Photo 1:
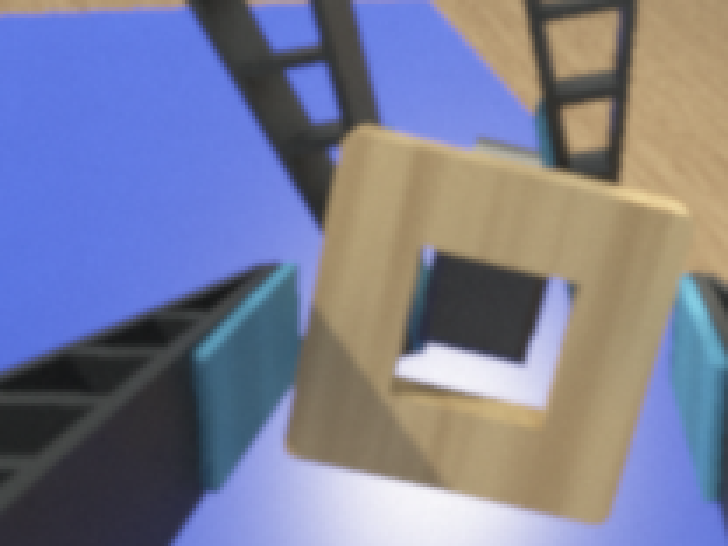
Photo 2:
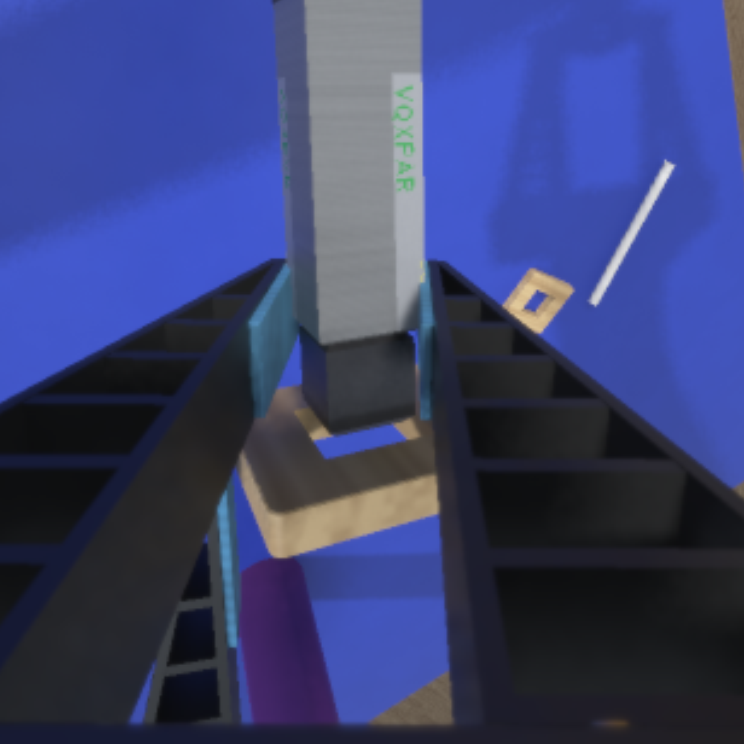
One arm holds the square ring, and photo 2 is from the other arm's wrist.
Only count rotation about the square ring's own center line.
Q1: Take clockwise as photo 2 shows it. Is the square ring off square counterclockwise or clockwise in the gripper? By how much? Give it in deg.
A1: Counterclockwise, 13 degrees
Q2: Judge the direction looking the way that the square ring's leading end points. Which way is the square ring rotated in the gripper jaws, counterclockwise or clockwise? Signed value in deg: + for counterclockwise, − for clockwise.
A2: -13
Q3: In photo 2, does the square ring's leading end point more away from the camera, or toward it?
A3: Toward
